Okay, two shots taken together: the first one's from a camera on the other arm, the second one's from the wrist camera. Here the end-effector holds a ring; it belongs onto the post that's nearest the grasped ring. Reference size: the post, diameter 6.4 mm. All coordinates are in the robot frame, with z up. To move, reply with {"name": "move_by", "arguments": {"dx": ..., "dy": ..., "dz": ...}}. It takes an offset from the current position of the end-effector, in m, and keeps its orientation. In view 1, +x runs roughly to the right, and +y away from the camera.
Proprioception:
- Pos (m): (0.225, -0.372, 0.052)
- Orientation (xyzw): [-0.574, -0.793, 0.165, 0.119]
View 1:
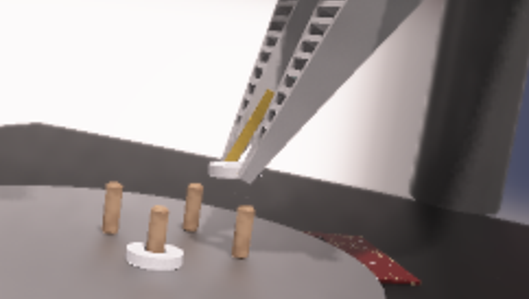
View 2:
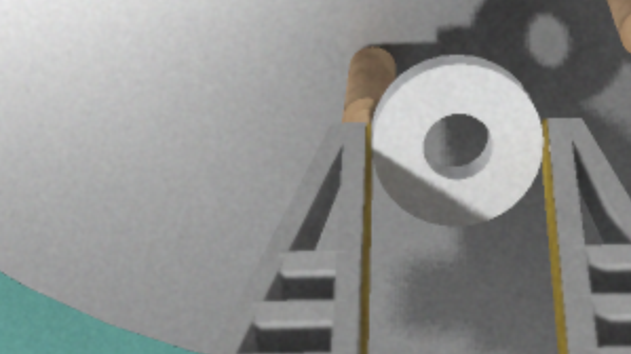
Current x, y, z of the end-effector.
(0.225, -0.372, 0.052)
